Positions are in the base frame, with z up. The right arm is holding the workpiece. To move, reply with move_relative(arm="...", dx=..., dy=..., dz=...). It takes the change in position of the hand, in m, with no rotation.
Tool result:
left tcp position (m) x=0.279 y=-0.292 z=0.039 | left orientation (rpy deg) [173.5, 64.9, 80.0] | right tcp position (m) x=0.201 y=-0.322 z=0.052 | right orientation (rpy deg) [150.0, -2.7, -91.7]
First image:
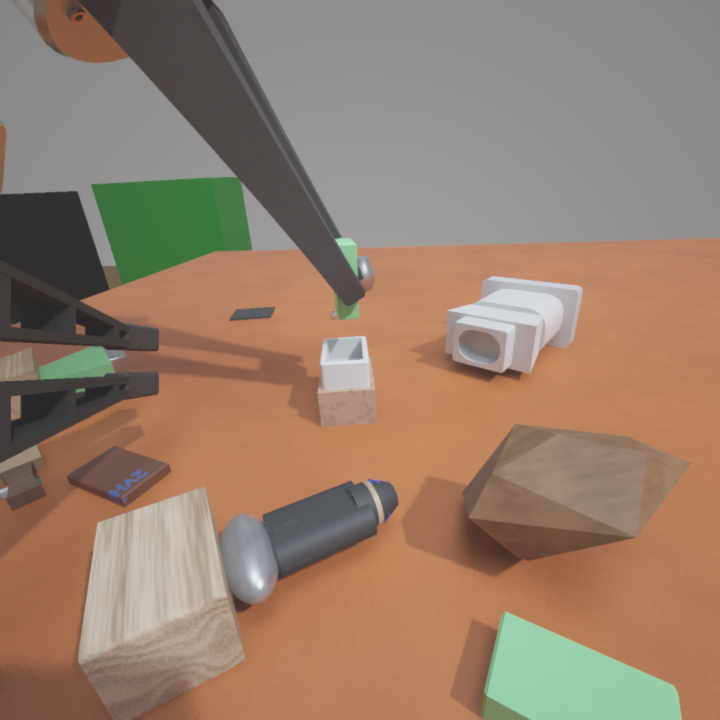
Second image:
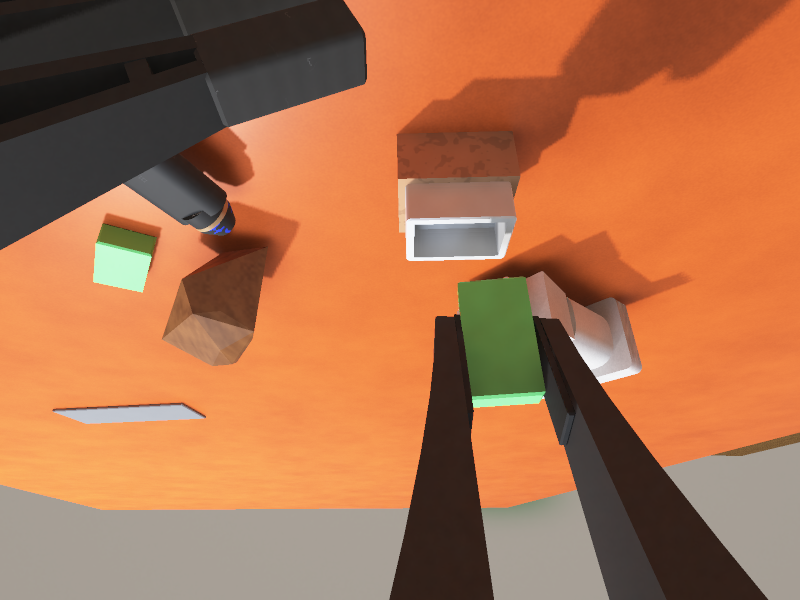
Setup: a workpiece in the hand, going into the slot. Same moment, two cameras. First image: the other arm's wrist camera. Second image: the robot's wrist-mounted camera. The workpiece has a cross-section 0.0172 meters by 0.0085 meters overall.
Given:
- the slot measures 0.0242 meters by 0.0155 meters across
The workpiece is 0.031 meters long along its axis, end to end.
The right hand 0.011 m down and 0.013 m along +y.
move_relative(arm="right", dx=0.000, dy=0.013, dz=-0.011)
